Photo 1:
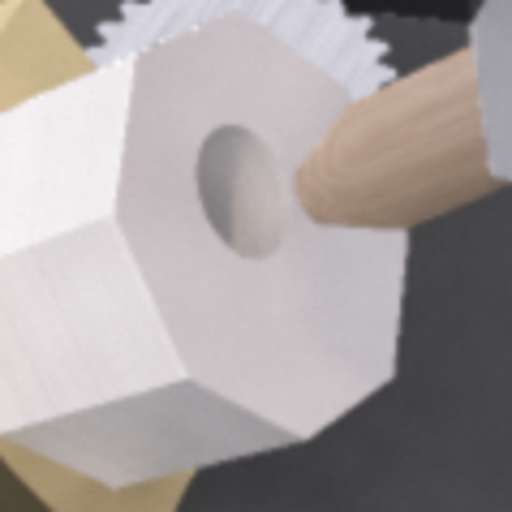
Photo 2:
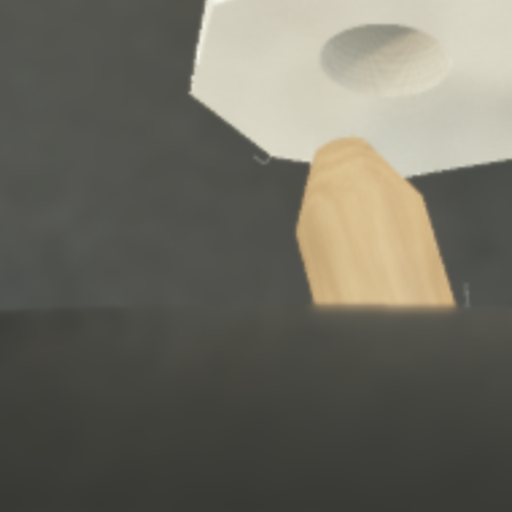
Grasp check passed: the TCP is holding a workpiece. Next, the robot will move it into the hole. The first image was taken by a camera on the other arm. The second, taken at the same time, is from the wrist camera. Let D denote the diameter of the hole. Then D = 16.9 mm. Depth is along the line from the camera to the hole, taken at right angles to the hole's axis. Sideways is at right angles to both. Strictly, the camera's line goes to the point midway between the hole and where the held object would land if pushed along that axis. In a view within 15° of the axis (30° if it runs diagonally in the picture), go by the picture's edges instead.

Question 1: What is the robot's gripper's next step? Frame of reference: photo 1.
Tilt the workpiece's rear end 4 degrees toward the bottom of the picture and 18 degrees toward the viewer, pivoting on its leading end. Move the workpiece 3 mm toward the top of the picture and 4 mm away from the viewer. Then push it straight in.
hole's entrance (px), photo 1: (244, 192)
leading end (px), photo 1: (308, 197)
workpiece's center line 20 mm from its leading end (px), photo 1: (454, 132)
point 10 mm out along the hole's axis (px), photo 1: (302, 171)
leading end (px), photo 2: (340, 150)
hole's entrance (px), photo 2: (385, 62)
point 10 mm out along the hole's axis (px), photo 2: (381, 127)
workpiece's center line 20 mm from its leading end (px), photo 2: (382, 298)
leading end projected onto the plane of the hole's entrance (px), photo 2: (347, 66)
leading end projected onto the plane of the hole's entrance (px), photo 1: (234, 223)
